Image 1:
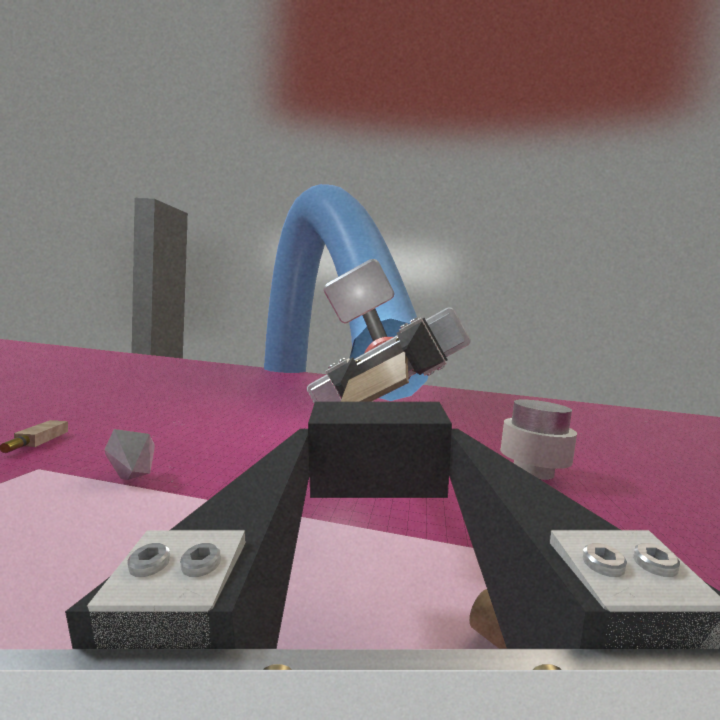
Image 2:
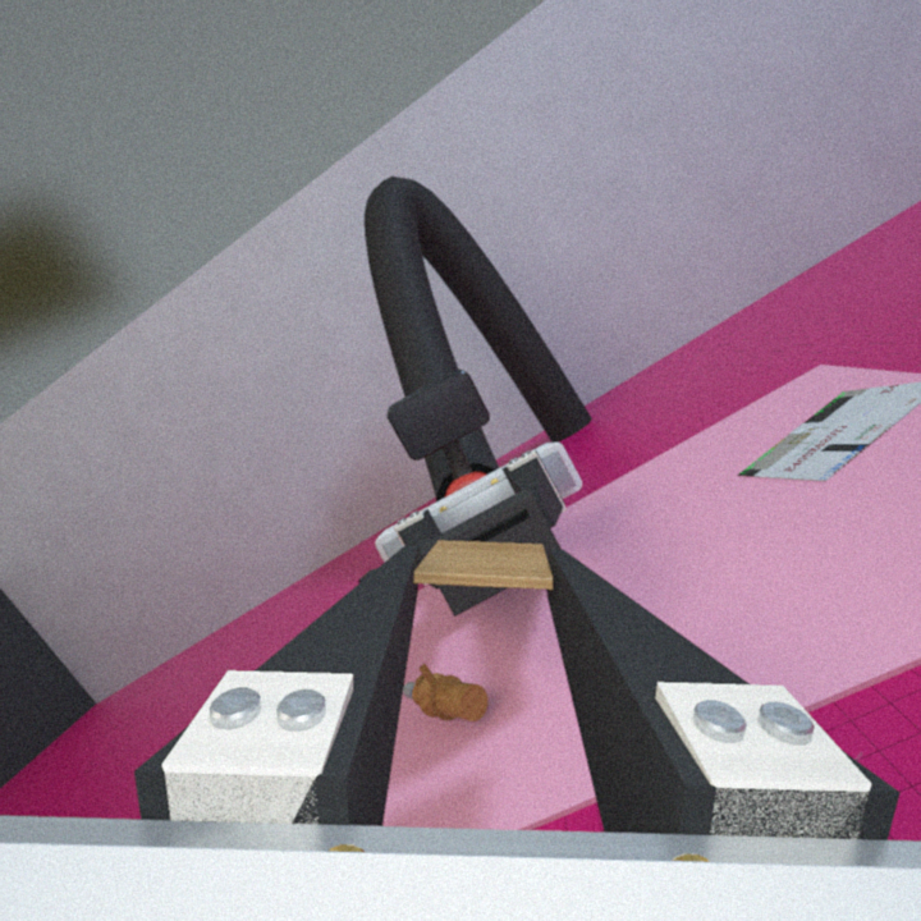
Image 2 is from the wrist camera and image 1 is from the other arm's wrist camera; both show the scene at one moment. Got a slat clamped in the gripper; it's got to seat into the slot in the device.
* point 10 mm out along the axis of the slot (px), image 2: (487, 540)

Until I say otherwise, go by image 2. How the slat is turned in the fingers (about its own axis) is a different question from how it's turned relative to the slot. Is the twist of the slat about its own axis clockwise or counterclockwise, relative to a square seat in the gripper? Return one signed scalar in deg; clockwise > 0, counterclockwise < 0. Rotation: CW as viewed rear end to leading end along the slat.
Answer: 0

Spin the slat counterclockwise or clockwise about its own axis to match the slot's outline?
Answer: counterclockwise

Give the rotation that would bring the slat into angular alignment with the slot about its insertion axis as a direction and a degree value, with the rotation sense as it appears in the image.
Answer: anticlockwise 29 deg
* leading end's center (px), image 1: (372, 398)
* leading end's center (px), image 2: (489, 546)
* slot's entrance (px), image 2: (486, 535)

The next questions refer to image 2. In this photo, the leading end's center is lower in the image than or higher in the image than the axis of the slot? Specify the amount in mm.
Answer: 0 mm
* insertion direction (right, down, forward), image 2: [0.00, -0.02, 1.00]
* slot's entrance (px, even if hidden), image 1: (373, 415)
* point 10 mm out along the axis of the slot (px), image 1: (372, 406)
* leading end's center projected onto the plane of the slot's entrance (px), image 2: (486, 535)
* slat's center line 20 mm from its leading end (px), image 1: (374, 383)
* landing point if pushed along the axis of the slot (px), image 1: (373, 415)
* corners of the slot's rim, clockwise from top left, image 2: (441, 553), (525, 508), (530, 517), (446, 562)
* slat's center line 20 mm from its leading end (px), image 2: (487, 559)
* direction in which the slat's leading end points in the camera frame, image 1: [-0.09, 0.27, -0.96]

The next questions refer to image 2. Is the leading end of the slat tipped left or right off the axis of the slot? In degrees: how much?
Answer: 6° right
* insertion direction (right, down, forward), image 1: [0.00, 0.23, -0.97]
